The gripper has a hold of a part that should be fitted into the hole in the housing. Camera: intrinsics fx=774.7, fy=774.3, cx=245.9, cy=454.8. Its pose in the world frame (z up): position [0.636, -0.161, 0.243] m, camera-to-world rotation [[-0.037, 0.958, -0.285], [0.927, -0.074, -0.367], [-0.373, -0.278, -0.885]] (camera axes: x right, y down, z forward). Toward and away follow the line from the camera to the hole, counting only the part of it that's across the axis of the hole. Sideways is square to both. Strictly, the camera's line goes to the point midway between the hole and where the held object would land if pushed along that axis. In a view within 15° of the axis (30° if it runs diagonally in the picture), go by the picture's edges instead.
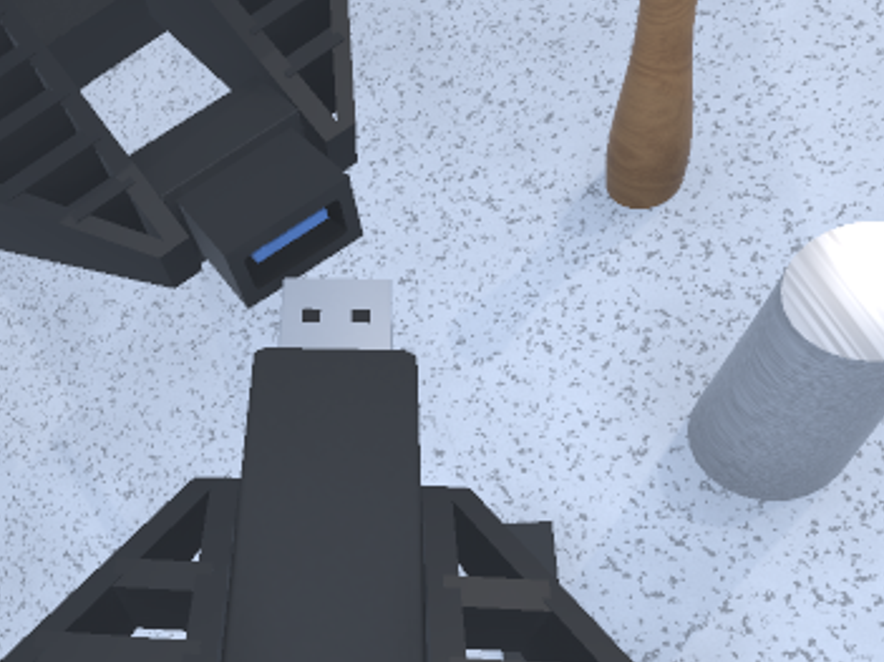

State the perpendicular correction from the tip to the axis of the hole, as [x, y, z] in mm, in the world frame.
[-0.5, -0.7, 4.6]

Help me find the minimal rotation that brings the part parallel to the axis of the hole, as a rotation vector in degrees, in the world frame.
[-8, 2, 32]

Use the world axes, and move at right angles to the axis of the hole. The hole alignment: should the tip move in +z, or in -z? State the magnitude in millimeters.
+z, 4.6 mm

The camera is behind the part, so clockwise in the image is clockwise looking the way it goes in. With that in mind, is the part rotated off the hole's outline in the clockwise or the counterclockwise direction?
It's rotated off in the clockwise direction.

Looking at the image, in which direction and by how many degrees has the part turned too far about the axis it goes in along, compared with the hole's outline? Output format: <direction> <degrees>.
clockwise 14

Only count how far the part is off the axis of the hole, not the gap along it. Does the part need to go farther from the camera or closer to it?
Closer to the camera, by 4.7 mm.

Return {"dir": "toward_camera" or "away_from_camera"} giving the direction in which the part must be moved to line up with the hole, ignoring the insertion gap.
{"dir": "toward_camera"}

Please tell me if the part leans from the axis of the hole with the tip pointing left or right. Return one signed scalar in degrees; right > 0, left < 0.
+32

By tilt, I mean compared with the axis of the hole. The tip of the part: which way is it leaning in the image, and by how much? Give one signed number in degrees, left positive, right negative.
-32°
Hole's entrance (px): [296, 245]
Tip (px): [336, 291]
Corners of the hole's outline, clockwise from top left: [243, 259], [338, 197], [348, 232], [256, 290]
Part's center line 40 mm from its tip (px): [324, 631]
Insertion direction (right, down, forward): [-0.45, -0.66, 0.60]
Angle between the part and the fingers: 0 deg
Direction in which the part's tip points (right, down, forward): [0.09, -0.85, 0.51]
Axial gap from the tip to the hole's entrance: 5.0 mm
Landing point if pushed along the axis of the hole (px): [314, 268]
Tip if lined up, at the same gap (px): [319, 268]
